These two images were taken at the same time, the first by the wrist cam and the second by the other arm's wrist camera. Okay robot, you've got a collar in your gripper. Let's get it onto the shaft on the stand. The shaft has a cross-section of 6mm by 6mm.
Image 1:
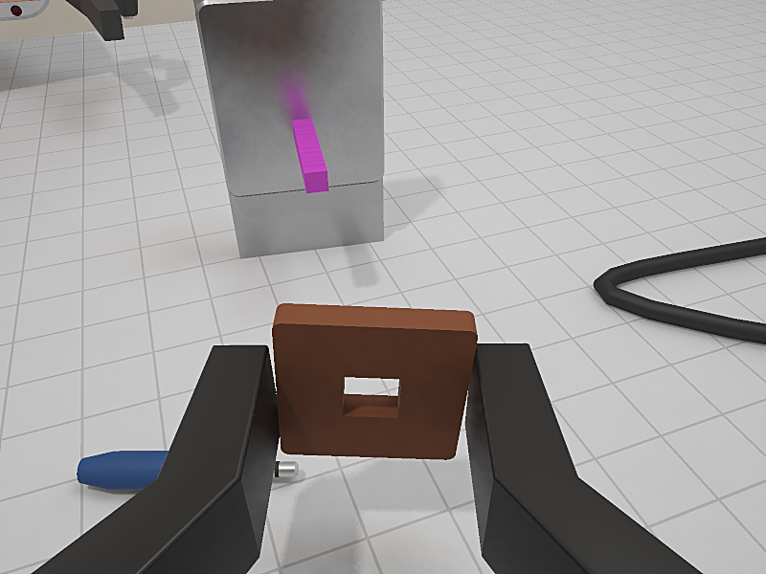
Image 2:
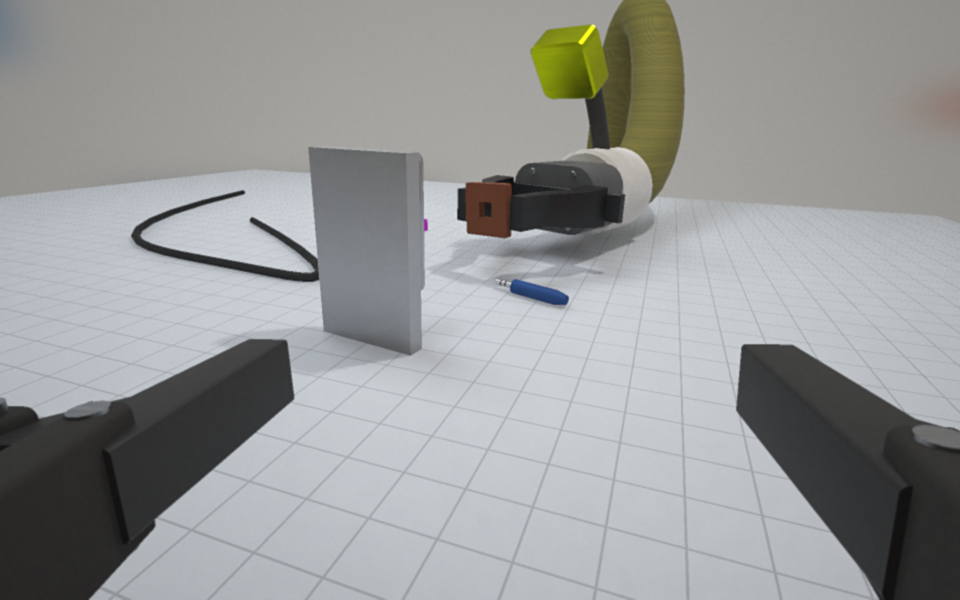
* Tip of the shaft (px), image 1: (316, 182)
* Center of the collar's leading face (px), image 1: (372, 375)
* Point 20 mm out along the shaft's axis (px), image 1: (327, 221)
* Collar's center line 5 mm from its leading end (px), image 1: (371, 396)
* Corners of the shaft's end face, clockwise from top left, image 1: (304, 173), (327, 170), (328, 191), (306, 193)
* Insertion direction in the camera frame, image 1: [-0.20, -0.59, 0.78]
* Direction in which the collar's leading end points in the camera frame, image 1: [0.00, -0.61, 0.79]
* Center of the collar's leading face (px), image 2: (485, 210)
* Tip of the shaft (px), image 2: (422, 224)
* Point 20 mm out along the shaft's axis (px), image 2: (443, 218)
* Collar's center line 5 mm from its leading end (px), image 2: (490, 209)
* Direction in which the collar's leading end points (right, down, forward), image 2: [-0.65, 0.23, -0.72]
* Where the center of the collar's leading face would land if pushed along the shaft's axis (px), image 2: (420, 229)
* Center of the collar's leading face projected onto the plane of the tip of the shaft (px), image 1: (322, 190)

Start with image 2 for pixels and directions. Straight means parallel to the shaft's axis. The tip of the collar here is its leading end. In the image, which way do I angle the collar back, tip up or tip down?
Tip down

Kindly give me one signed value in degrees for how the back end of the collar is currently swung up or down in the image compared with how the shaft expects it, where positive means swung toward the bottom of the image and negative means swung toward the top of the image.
+4.2°

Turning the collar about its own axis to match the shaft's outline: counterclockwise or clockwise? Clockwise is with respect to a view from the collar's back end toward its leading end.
Counterclockwise

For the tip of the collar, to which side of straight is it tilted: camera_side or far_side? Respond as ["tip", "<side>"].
["tip", "far_side"]

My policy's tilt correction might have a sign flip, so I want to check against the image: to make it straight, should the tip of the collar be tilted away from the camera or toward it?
The tip should be tilted toward the camera.

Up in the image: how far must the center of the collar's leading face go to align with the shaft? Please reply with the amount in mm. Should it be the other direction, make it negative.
2

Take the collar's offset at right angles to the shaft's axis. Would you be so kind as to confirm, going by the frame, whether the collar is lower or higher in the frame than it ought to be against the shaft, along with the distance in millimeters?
Lower, 2 mm

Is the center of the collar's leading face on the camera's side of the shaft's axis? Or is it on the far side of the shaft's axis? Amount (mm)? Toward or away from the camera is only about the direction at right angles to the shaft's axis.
Far side, 2 mm

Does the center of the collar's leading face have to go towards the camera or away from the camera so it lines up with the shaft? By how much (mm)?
Towards, 2 mm

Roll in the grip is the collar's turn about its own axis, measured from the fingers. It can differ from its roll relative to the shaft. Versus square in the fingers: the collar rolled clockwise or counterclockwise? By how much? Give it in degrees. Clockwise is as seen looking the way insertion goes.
Clockwise, 3.6 degrees

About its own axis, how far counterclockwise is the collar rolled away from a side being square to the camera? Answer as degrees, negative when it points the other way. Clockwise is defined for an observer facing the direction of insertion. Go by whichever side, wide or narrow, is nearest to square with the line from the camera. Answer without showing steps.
11.1
